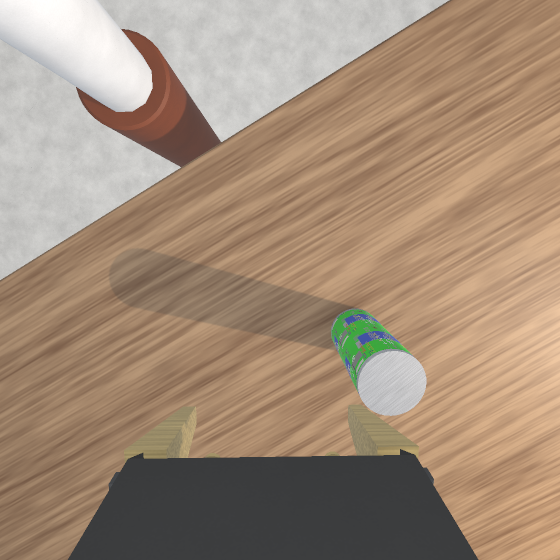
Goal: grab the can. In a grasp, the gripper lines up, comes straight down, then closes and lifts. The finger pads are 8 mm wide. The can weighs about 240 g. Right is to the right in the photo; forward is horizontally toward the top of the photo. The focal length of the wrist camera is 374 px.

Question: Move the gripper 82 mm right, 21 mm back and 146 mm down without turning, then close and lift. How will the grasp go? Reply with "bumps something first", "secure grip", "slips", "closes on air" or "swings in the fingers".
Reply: slips

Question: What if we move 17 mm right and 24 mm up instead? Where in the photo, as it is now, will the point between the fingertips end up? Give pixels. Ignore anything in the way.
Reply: (319, 447)

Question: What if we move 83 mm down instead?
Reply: (272, 345)
